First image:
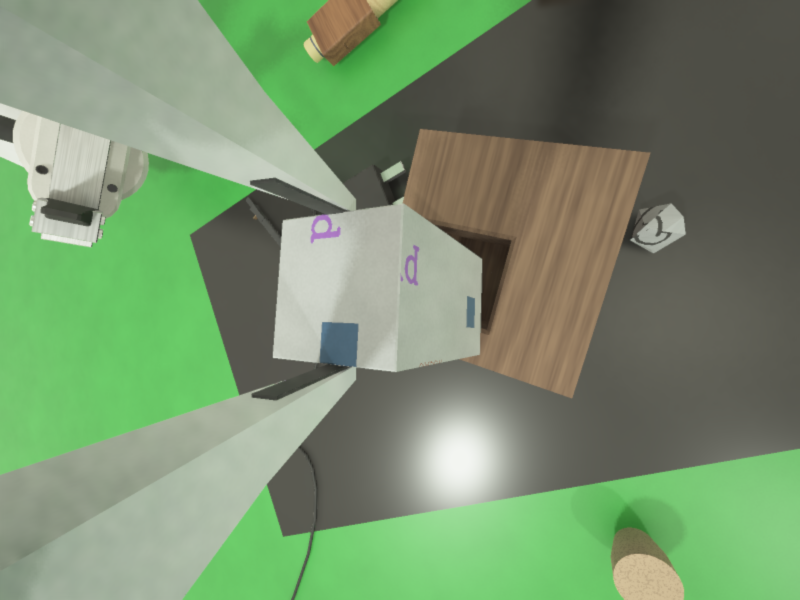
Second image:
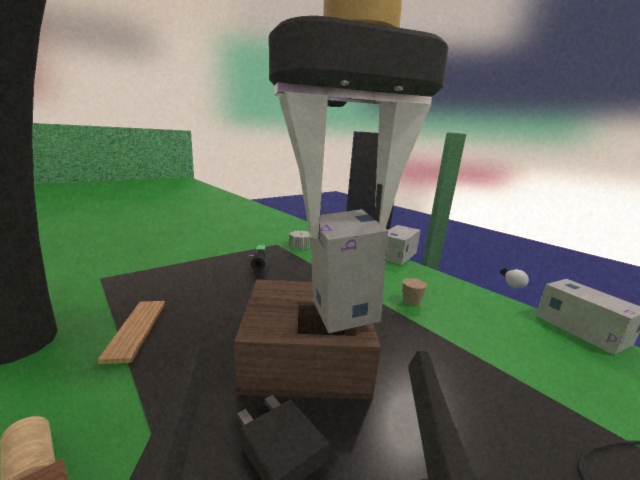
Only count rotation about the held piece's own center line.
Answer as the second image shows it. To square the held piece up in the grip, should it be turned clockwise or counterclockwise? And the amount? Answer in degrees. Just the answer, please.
Clockwise, 0.5°
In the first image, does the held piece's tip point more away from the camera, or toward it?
Away
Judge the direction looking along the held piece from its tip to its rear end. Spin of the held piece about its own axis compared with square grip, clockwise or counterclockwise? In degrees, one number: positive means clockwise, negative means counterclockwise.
0.5
